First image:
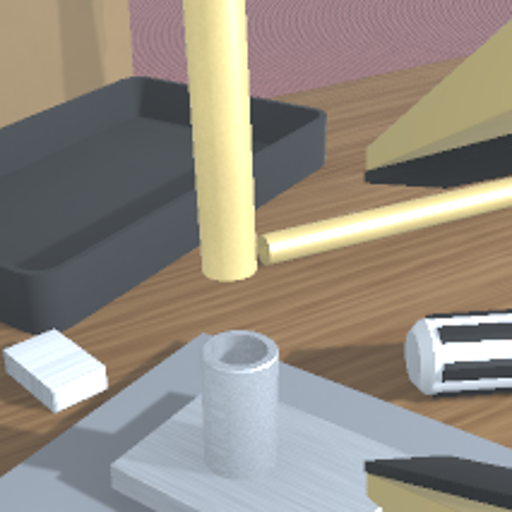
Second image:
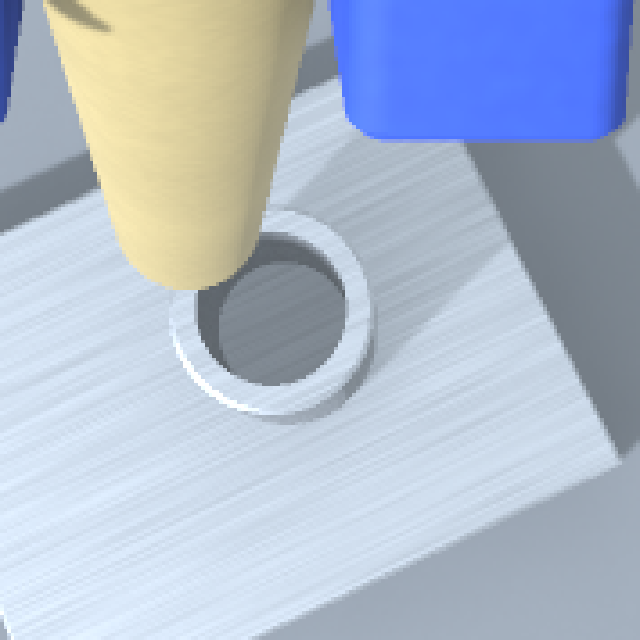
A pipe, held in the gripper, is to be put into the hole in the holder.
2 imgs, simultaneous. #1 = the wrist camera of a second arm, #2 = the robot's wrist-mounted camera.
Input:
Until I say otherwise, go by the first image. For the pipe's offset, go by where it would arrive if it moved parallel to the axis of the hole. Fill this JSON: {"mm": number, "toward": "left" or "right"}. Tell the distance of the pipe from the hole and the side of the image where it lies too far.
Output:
{"mm": 1.9, "toward": "left"}
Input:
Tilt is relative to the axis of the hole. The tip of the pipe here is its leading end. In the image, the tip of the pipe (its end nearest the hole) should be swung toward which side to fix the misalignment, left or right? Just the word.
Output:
left
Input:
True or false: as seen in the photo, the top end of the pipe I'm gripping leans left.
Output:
True
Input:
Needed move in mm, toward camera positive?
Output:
-6.6 mm
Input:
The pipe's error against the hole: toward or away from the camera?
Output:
Toward
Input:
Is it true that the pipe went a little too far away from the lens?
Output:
No
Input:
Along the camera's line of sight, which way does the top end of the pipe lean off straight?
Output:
Away from the camera
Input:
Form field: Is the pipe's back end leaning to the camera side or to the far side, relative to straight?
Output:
The back end leans 4° to the far side.
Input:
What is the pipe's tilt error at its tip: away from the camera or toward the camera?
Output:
The tip is off by 4° toward the camera.
